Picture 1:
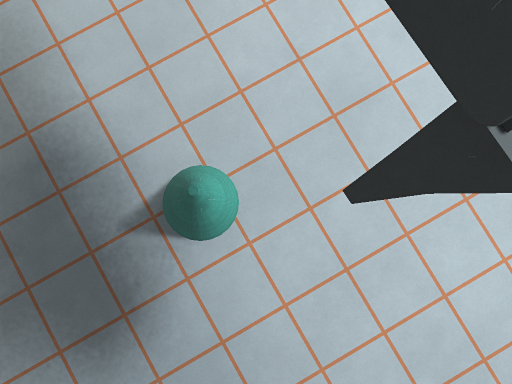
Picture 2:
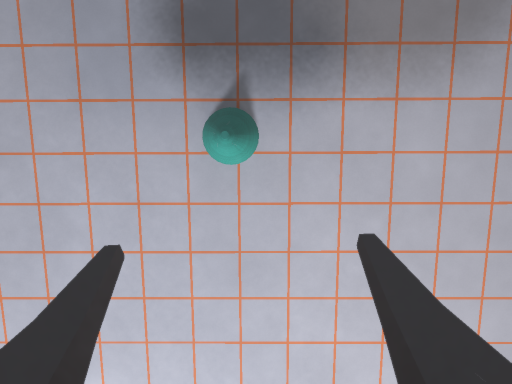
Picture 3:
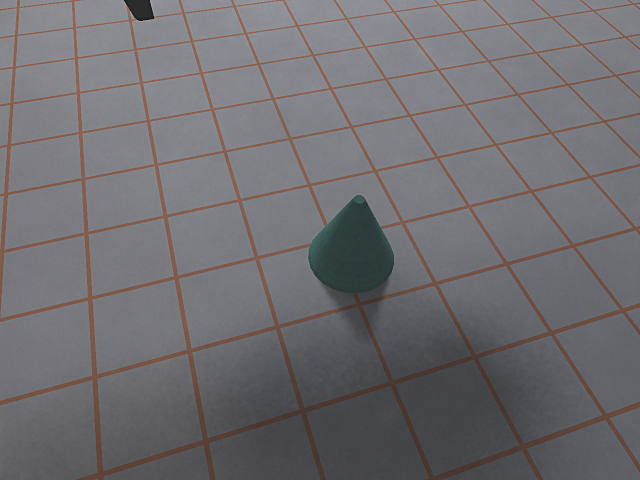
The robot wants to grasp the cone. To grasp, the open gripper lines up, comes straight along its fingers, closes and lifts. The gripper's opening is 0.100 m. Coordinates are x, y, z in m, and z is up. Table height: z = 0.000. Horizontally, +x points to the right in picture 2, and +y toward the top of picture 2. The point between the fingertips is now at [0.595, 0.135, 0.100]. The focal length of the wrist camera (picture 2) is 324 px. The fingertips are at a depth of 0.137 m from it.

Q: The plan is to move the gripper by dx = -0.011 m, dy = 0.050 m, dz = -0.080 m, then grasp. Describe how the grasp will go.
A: It's held firmly, and lifts cleanly.

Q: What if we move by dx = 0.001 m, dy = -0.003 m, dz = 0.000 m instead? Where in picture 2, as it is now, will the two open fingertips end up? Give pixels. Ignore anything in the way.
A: [124, 257] and [359, 246]

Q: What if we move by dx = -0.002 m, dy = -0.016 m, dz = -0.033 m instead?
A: [145, 258] and [333, 250]
